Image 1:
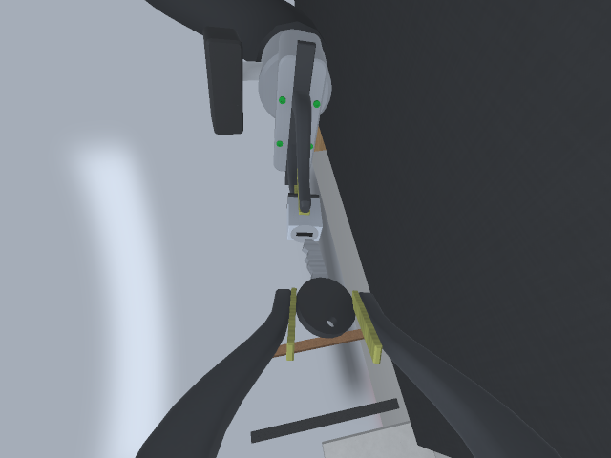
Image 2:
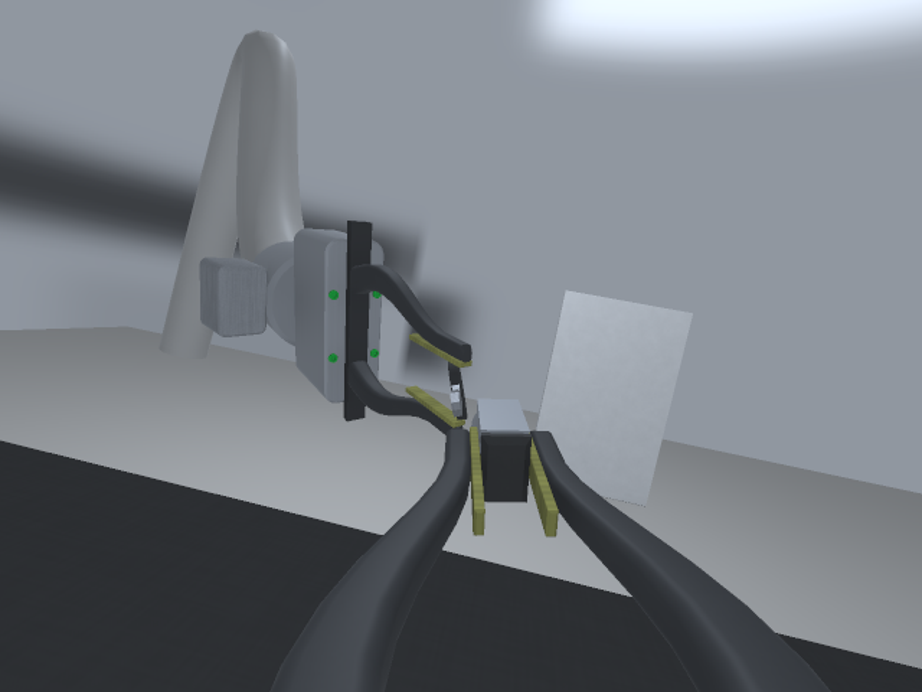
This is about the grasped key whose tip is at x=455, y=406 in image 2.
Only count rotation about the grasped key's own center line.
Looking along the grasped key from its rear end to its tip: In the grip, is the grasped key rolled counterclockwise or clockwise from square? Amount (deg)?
15.7 degrees clockwise
